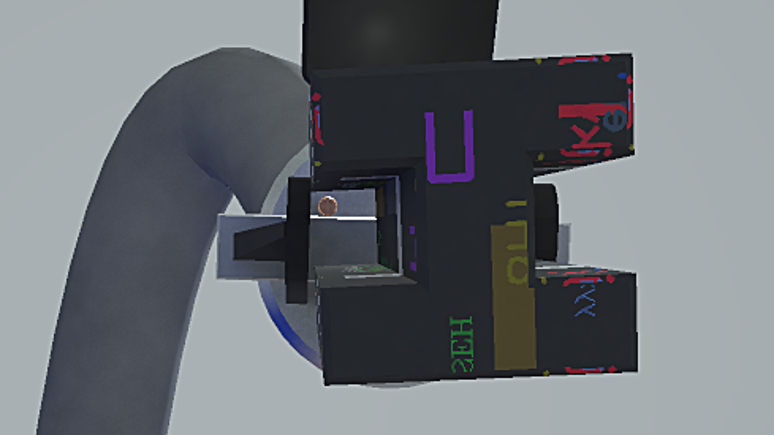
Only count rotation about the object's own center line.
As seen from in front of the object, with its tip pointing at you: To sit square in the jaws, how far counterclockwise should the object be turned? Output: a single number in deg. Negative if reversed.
-4
